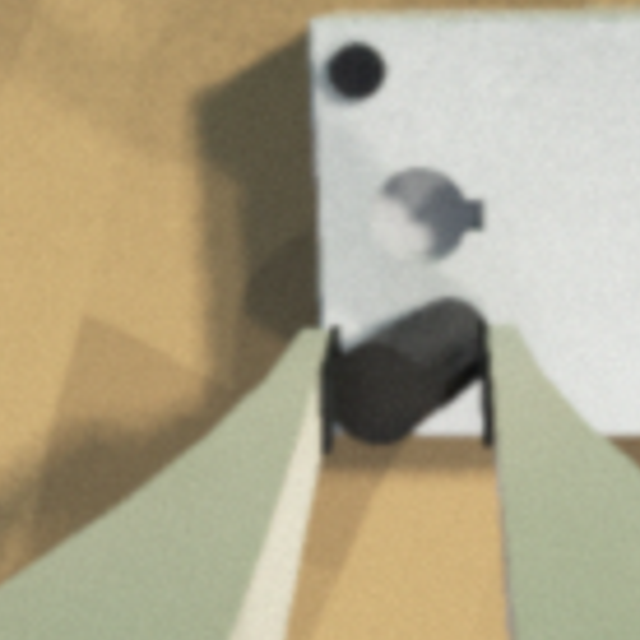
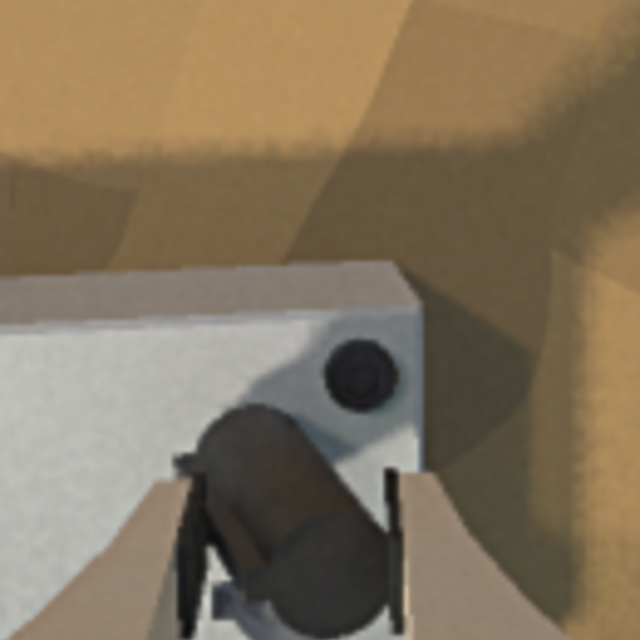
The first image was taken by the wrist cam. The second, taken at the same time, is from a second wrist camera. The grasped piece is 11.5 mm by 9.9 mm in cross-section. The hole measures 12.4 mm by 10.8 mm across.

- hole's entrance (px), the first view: (420, 216)
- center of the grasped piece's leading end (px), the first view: (449, 342)
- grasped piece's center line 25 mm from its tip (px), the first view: (378, 392)
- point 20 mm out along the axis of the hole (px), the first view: (391, 250)
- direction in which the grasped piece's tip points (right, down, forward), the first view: [0.23, -0.14, 0.96]
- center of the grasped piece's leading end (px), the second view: (251, 461)
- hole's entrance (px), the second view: (292, 596)
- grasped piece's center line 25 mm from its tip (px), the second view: (330, 572)
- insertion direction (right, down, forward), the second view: [-0.16, -0.26, 0.95]
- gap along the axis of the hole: 3 mm
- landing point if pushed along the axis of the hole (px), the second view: (248, 450)
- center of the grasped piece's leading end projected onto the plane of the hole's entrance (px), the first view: (453, 335)

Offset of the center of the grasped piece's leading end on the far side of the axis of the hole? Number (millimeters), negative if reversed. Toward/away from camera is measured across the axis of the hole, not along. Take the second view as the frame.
-14

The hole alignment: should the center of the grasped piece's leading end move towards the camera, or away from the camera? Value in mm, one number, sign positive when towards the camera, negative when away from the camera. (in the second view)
-14

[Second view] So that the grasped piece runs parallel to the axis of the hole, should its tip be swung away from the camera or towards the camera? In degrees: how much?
away, 5 degrees

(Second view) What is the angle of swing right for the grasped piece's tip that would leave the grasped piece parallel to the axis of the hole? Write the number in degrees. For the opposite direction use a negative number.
8

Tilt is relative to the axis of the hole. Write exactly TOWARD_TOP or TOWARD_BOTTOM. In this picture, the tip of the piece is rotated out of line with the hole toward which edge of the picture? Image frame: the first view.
TOWARD_BOTTOM

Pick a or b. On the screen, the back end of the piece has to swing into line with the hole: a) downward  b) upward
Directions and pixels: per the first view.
a
